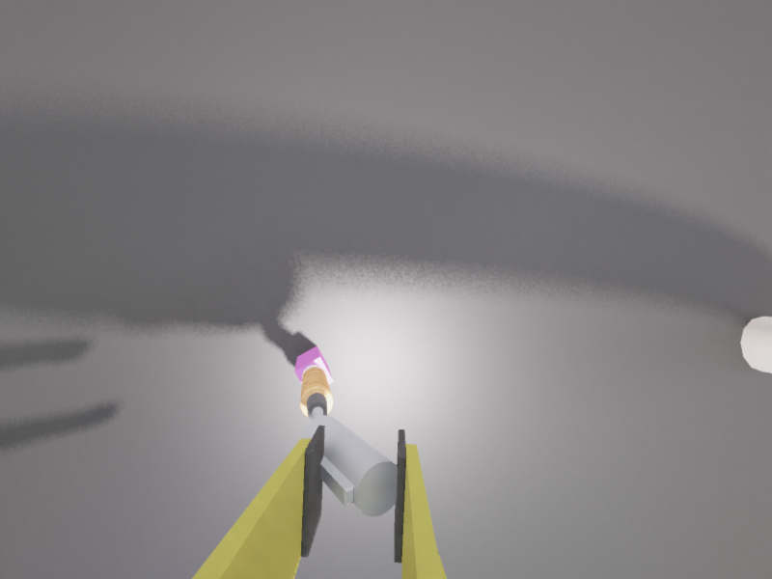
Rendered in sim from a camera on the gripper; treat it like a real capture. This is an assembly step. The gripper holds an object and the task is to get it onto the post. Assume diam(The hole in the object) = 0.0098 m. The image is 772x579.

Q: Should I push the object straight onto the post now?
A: Not yet. Tilt the object's back end 20° left and 7° to the near side, pivoting on its leading end. Move the object 0.6 mm left and 3.3 mm to the far side. Then slide it straight on.

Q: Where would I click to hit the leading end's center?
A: [321, 435]

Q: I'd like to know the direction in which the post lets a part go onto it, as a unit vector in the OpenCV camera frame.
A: [-0.20, 0.05, 0.98]

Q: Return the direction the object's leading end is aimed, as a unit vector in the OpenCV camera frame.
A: [-0.53, -0.04, 0.85]

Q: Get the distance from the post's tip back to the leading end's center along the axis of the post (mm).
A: 28.2

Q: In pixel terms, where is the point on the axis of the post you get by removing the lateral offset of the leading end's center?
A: [320, 446]

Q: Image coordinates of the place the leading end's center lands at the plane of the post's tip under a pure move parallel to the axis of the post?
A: [319, 411]
